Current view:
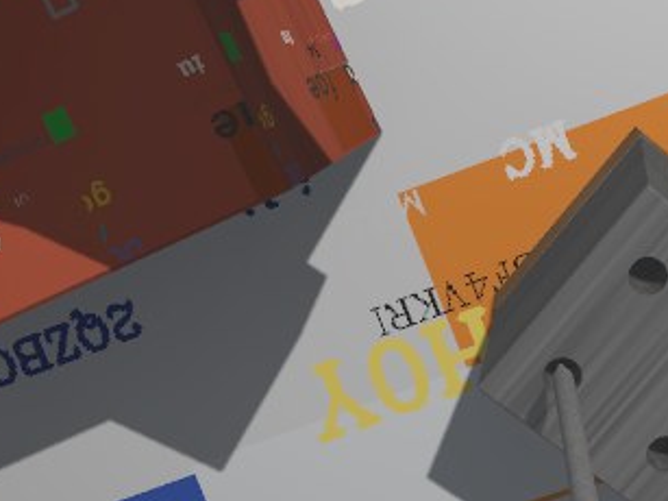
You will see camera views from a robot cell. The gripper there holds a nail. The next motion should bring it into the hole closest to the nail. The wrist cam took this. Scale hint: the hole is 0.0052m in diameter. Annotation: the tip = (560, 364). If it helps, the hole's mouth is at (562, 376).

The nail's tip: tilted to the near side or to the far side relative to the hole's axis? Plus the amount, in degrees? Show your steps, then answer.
If it were straight, the nail would be seen about 26° from end-on
It's seen about 25° from end-on
Its rear end leans 26 - 25 = 1° to the near side, so its tip points to the far side
Final answer: far side, 1 degree
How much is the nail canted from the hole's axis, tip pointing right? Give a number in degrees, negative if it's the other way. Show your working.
Tip at (560, 364)
20 mm back along its center line: (574, 446)
If it were straight, that would be at (553, 450)
The difference has a component of 21.5 px right
At about 9.37 px/mm, that's 21.5 / 9.37 = 2.3 mm
Its rear end leans asin(2.3 / 20) = 7° that way, so its tip points left
Final answer: -7
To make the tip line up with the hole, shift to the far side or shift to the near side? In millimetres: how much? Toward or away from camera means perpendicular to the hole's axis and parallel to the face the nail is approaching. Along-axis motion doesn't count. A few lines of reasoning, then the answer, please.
Tip at (560, 364), hole at (562, 376)
Gap along the axis ≈ 5.7 mm
Pushed straight in, it lands at (562, 345)
Its miss has a component of 31.0 px to the near side
Scale that way ≈ 7.22 px/mm
Offset = 31.0 / 7.22 = 4.3 mm
Final answer: far side, 4.3 mm
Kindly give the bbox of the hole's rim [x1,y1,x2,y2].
[543, 357, 582, 394]
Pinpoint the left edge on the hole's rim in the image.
(543, 374)
